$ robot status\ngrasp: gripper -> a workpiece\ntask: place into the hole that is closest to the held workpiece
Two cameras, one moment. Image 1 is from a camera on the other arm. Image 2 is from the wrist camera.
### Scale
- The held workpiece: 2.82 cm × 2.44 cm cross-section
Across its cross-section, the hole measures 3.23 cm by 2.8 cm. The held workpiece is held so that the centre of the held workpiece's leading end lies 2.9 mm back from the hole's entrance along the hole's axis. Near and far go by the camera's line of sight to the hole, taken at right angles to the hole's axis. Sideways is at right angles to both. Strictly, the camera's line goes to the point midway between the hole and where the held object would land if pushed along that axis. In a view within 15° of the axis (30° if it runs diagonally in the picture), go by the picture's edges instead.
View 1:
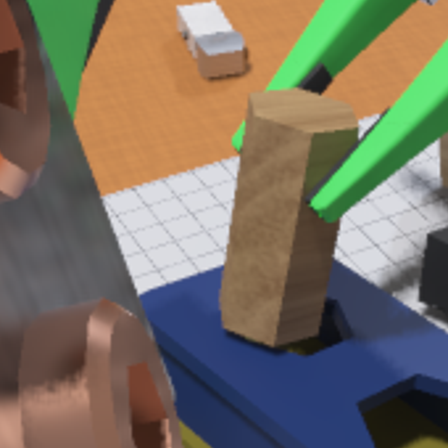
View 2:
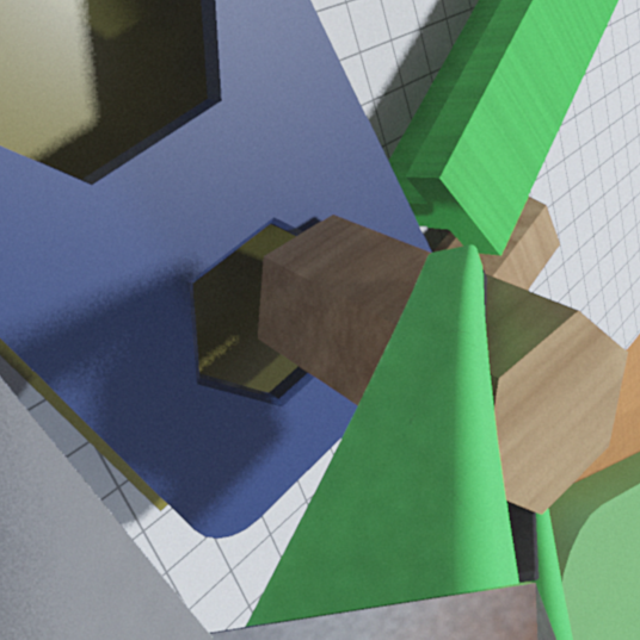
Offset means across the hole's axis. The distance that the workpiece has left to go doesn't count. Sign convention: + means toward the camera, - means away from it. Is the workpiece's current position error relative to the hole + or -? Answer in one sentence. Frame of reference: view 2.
The error is -.
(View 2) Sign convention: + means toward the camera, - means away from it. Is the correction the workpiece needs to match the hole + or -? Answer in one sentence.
The correction is +.
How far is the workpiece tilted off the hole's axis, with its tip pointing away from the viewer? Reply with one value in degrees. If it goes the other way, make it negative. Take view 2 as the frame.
0
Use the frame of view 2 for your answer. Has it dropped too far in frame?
No
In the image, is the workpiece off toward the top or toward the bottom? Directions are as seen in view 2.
Top
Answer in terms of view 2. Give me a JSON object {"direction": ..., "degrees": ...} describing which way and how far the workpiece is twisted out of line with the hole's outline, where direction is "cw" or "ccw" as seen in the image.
{"direction": "cw", "degrees": 6}
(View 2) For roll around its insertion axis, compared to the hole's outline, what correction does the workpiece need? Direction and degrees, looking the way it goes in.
Counterclockwise 6°
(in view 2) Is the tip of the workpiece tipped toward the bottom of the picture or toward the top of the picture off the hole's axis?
Up
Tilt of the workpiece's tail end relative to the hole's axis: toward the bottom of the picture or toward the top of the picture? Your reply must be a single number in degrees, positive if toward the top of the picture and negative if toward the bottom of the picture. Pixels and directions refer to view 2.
-3
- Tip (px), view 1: (267, 316)
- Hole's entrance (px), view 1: (292, 318)
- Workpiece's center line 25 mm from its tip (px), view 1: (283, 229)
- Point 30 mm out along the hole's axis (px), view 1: (309, 217)
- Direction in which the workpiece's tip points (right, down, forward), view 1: [-0.16, 0.82, 0.55]
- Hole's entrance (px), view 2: (278, 315)
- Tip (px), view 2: (325, 293)
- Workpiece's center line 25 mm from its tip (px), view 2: (411, 338)
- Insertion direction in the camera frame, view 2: [-0.71, -0.24, 0.66]
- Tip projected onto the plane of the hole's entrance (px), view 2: (316, 289)
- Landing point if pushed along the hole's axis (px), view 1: (266, 326)
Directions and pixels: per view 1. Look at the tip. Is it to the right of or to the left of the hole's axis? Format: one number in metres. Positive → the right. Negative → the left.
-0.0063
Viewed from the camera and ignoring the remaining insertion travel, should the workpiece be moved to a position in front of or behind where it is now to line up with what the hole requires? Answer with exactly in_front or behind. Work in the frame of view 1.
behind
